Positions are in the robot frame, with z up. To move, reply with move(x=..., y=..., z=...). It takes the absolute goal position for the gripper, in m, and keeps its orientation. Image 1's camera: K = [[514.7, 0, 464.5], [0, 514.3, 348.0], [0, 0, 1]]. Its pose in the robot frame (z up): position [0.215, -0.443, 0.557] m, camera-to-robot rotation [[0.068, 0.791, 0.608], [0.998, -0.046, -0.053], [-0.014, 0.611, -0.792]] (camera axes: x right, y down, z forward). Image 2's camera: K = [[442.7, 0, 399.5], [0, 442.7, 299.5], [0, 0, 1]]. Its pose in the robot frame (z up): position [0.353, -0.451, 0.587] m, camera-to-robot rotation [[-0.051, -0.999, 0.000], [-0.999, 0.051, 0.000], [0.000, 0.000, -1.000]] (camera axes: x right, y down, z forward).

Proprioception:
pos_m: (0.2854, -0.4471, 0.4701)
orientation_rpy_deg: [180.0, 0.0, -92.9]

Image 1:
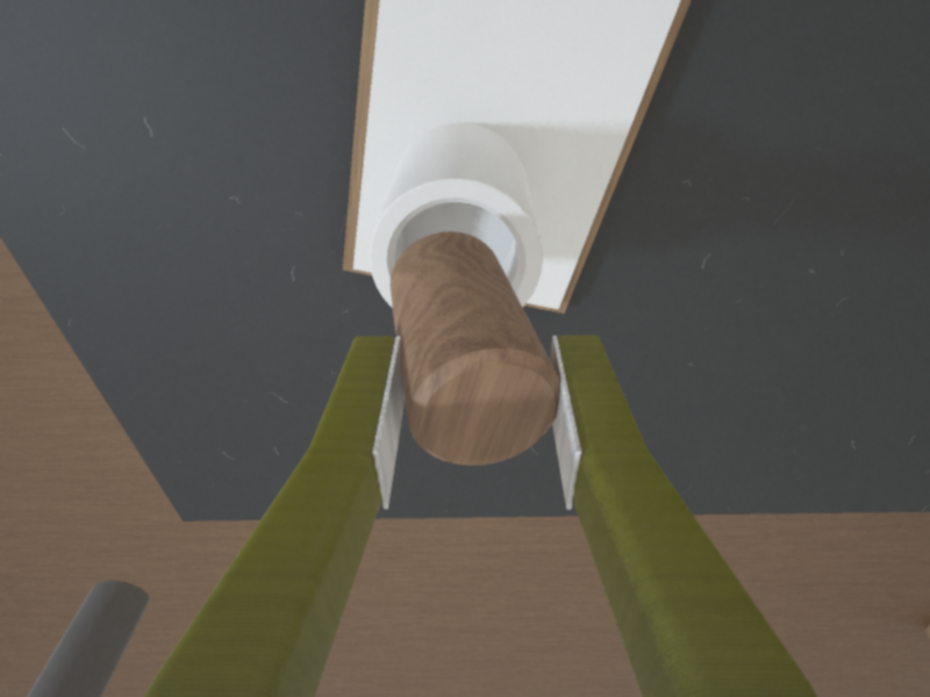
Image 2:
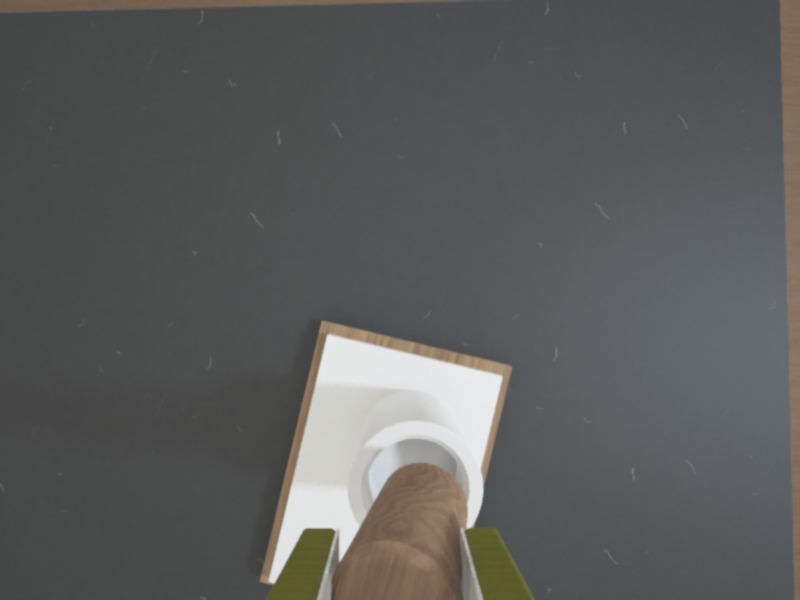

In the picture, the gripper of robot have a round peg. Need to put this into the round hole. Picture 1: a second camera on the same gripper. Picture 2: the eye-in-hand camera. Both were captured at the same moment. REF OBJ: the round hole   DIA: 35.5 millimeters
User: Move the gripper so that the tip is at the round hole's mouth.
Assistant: move(x=0.2864, y=-0.4446, z=0.4599)
